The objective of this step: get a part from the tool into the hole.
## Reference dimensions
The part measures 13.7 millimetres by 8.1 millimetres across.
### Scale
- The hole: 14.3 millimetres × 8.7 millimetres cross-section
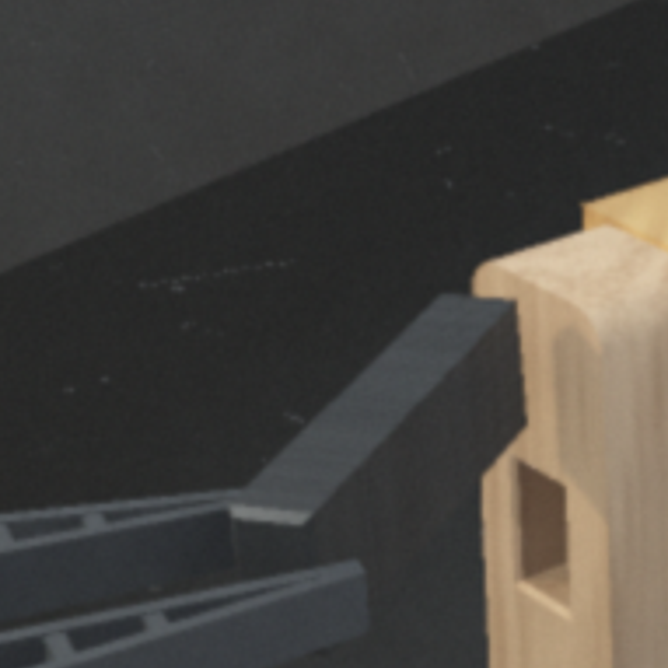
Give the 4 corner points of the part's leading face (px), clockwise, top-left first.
[453, 298], [513, 302], [523, 413], [463, 408]

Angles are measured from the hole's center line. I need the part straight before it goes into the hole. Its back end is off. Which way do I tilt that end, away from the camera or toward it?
Away from the camera.

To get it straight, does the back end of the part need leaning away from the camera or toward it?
Away from the camera

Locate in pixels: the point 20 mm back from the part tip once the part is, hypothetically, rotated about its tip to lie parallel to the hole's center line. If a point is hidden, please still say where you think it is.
[320, 413]

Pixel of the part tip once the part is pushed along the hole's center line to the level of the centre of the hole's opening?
[532, 341]

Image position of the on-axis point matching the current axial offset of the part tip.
[496, 553]

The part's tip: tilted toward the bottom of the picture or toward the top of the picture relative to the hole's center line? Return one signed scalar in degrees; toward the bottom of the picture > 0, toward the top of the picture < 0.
-16

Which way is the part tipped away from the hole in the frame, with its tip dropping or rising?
rising

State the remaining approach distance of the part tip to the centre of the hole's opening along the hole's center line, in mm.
5.5 mm

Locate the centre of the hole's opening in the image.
[539, 536]

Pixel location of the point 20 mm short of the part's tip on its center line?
[408, 441]

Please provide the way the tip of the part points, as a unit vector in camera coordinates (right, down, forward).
[0.34, -0.29, 0.89]

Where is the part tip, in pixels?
[488, 356]

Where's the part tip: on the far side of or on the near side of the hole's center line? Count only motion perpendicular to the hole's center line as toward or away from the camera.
Near side

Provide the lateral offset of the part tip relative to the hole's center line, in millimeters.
22.1
